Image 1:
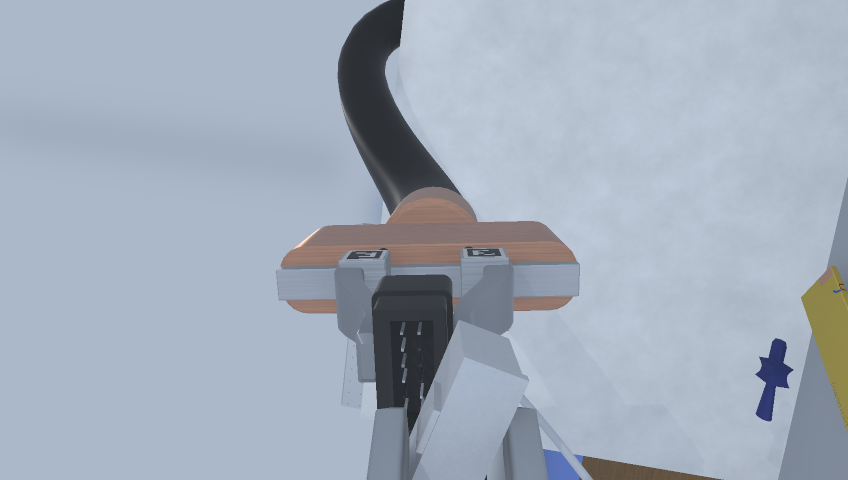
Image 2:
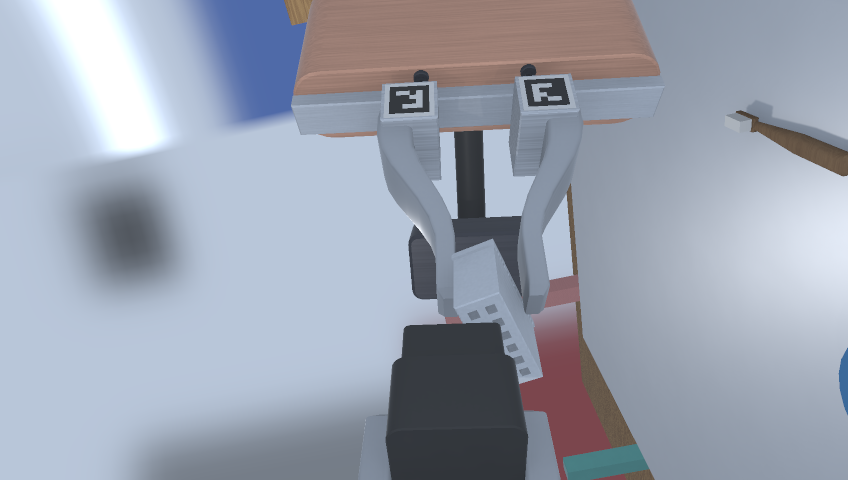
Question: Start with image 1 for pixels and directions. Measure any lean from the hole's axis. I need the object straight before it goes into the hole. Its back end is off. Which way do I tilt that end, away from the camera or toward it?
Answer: Away from the camera.

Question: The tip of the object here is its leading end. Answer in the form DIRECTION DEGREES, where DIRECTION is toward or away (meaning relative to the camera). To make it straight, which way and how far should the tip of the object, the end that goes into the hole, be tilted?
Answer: toward 2

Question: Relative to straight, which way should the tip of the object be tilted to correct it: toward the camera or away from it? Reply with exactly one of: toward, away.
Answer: toward

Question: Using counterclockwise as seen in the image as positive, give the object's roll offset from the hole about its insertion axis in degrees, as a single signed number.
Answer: -23

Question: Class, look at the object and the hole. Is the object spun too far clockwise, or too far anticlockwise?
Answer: clockwise

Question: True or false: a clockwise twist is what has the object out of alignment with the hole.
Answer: True

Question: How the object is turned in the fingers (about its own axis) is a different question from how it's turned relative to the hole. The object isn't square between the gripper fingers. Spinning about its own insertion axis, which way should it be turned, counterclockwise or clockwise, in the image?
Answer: counterclockwise

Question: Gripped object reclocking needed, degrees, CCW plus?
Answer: +23°

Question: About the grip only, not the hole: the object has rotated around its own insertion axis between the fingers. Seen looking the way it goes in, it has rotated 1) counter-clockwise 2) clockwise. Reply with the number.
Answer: 2

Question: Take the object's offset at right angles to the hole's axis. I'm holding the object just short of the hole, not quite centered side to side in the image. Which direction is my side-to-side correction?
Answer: Leftward.

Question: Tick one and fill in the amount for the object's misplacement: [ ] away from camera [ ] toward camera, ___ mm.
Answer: Toward camera, 7 mm
